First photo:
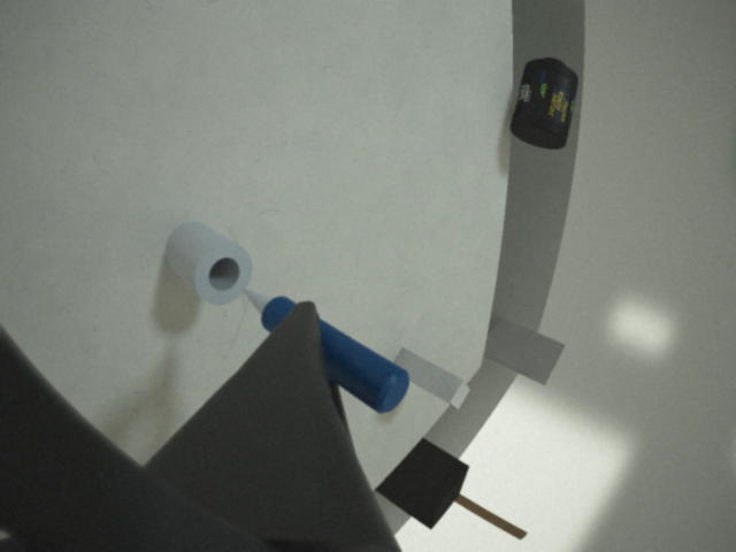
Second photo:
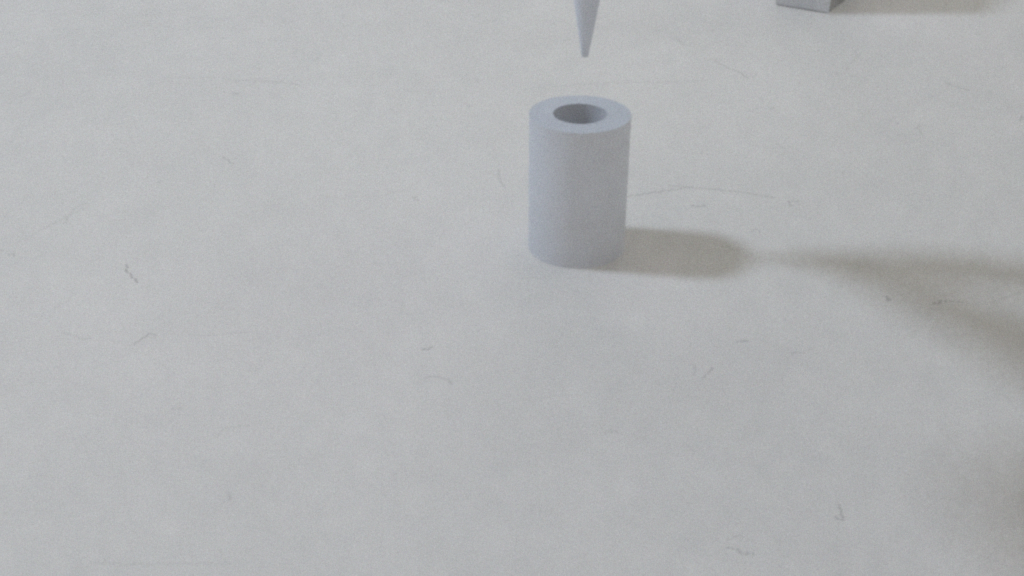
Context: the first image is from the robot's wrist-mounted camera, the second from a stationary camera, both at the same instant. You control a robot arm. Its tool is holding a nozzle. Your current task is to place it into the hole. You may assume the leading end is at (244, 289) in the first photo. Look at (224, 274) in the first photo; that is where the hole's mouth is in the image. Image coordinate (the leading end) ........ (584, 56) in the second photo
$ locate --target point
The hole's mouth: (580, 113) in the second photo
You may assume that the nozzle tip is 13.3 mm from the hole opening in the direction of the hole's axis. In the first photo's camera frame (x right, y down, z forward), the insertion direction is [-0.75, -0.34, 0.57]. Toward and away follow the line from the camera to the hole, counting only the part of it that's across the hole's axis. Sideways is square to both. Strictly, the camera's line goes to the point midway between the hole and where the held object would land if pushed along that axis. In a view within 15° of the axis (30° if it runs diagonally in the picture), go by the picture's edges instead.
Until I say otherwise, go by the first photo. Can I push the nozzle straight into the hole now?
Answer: Yes. It's lined up and straight, so guide it straight in.
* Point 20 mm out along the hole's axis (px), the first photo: (252, 295)
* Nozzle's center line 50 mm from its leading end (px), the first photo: (352, 365)
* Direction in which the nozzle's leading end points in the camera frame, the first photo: [-0.74, -0.34, 0.58]
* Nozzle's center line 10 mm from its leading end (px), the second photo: (586, 12)
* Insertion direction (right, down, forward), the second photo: [0.00, 0.86, 0.50]
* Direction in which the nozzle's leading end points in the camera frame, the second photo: [0.00, 0.86, 0.51]
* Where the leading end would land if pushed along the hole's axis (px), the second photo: (583, 112)
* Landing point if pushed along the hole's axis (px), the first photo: (226, 276)
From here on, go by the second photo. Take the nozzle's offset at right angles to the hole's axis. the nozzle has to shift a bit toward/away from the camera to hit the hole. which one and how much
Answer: toward, 0.9 mm
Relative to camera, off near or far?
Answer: Far
